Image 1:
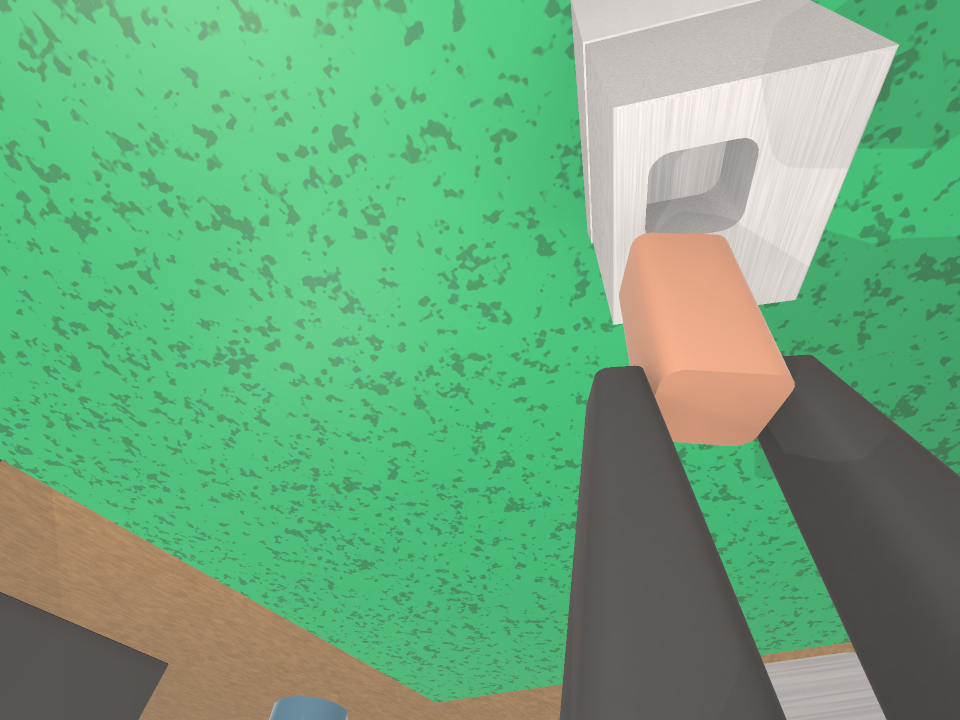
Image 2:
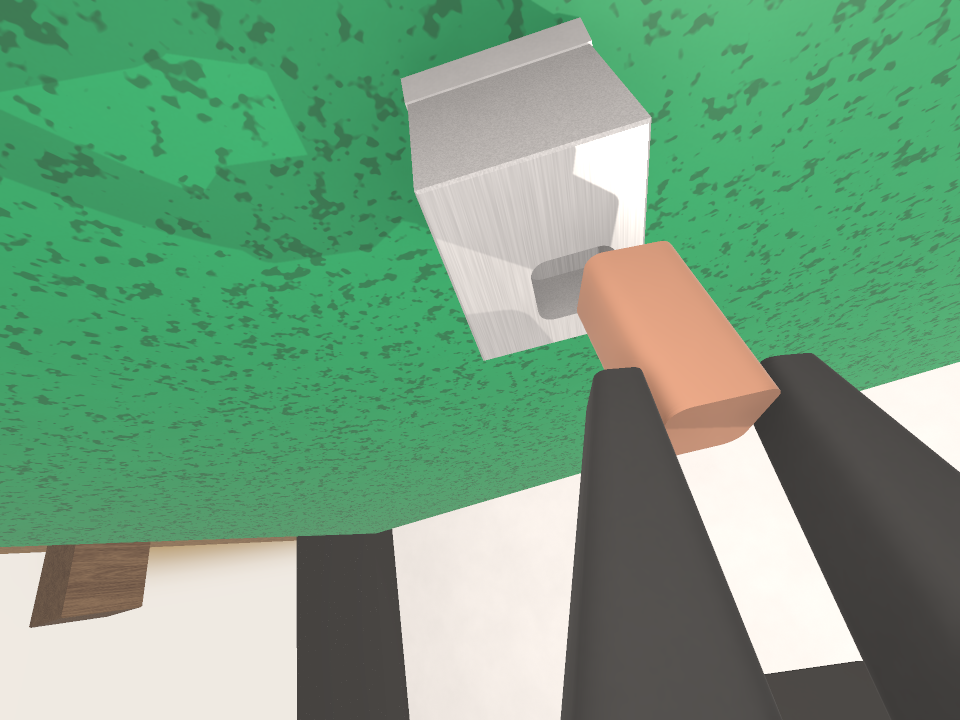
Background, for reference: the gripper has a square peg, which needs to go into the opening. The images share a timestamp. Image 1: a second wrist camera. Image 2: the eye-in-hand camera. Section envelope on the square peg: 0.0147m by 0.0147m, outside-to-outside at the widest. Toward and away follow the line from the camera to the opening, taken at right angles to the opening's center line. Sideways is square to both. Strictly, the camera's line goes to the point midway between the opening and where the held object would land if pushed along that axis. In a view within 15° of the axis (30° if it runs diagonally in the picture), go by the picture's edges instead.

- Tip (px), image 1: (669, 272)
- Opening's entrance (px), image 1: (697, 194)
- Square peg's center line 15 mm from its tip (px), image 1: (688, 335)
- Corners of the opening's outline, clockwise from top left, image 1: (649, 156), (763, 133), (740, 227), (644, 243)
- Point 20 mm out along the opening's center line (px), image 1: (741, 269)
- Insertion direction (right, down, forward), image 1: [0.02, -0.76, 0.65]
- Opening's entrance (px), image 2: (575, 285)
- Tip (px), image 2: (622, 281)
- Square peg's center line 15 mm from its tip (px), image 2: (662, 349)
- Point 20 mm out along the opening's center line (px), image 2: (606, 365)
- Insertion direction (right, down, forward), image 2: [-0.13, -0.78, 0.62]
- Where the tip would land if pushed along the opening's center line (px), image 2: (604, 246)
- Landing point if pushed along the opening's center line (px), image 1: (656, 239)
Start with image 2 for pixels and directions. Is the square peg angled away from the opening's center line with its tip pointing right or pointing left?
Left
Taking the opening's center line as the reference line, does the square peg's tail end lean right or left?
Right
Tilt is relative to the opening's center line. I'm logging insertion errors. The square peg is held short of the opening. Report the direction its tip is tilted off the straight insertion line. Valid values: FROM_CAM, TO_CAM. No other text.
TO_CAM
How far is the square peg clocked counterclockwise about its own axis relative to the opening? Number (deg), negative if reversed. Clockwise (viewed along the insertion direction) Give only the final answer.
-10.7
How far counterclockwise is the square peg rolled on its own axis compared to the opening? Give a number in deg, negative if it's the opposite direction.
-10.7
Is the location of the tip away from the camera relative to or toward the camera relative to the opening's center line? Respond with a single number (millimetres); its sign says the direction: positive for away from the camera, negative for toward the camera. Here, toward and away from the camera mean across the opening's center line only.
-6.0
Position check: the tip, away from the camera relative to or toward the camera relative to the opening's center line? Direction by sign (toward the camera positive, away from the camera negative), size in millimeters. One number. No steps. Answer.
6.0
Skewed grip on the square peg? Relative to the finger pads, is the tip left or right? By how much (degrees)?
Left, 9.1°
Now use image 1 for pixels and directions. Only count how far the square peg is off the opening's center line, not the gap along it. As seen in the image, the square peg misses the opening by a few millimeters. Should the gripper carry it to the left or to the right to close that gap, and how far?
To the right, 8.7 mm
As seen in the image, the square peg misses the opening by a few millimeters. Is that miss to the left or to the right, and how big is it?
To the left, 8.7 mm
